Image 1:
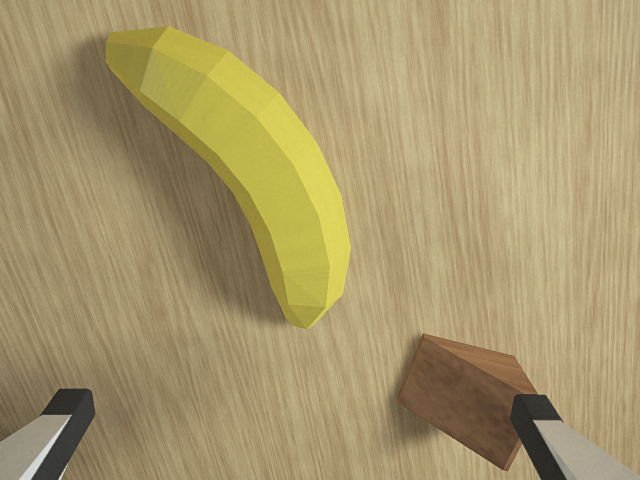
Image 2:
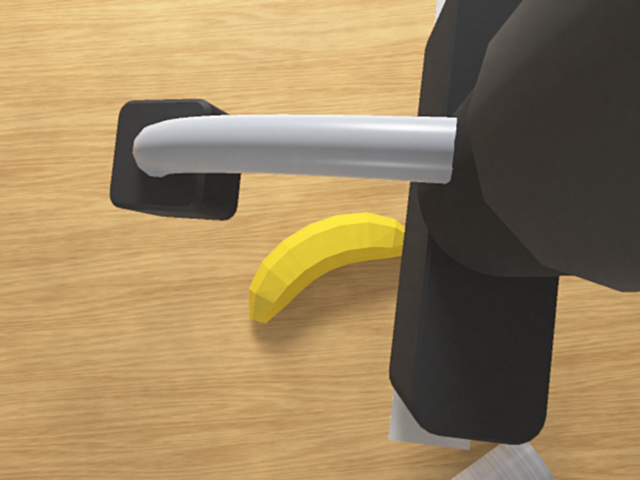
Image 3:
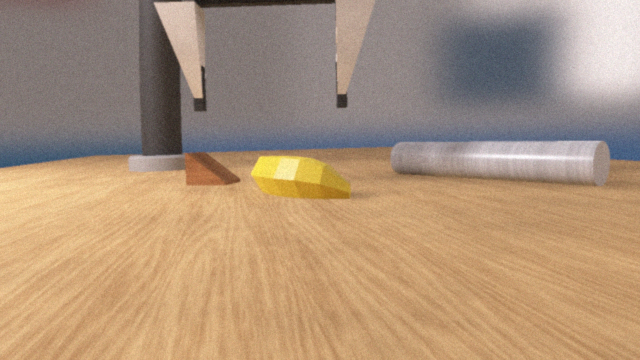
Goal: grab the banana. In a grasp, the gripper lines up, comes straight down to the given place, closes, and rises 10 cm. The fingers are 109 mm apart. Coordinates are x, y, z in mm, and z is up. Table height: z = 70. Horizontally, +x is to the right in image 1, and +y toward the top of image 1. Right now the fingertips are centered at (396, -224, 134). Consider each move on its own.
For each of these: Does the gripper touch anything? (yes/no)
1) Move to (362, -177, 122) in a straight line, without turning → no
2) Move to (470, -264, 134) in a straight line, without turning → no
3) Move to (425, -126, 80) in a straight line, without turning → yes
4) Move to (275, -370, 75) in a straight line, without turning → yes
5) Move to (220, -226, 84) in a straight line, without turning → yes
